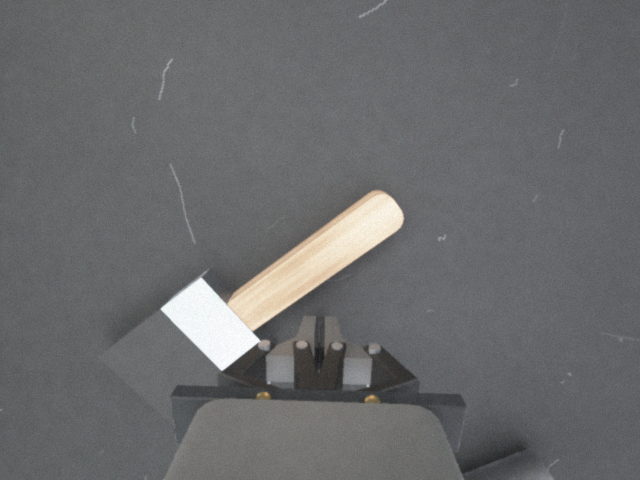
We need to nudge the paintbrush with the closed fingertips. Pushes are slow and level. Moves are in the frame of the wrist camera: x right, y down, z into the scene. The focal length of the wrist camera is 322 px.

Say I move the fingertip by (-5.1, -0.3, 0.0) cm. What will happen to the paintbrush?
It slides along with almost no turn.

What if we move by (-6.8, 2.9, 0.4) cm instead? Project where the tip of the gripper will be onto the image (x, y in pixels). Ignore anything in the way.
(184, 382)

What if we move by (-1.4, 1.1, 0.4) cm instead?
(291, 347)

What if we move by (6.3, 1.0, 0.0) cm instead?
(448, 346)
